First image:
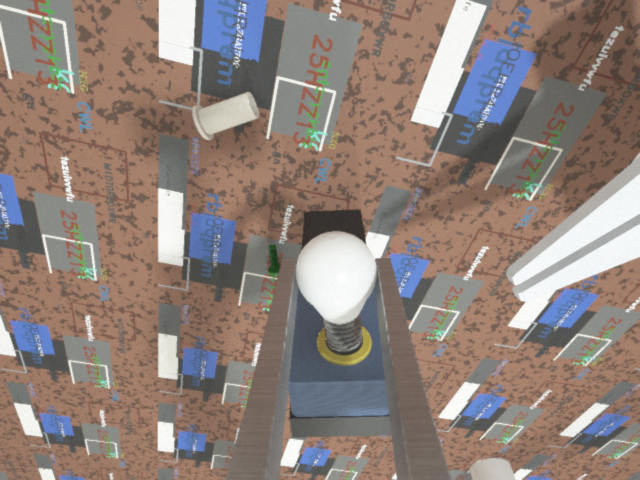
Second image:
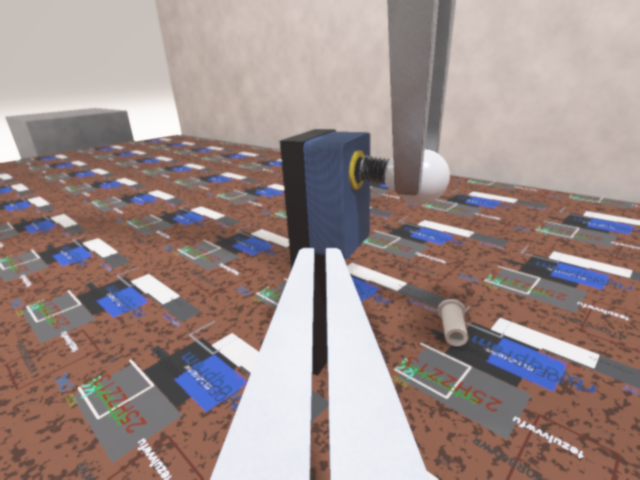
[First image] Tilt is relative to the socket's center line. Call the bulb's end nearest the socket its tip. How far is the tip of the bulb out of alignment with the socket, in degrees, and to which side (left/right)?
4 degrees, right
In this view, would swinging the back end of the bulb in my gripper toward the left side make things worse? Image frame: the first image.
Yes
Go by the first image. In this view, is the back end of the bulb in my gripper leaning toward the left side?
Yes
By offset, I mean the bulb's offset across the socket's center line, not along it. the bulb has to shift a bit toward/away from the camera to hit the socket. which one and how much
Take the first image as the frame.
away, 1.3 mm
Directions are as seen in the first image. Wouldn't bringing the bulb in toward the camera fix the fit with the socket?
No
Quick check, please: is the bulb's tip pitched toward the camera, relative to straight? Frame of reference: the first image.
Yes
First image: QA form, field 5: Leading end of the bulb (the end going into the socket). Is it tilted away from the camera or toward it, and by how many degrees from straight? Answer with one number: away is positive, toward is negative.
-6°
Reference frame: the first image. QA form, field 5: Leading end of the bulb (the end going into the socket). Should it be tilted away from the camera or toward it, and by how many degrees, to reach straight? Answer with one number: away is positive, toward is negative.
6°
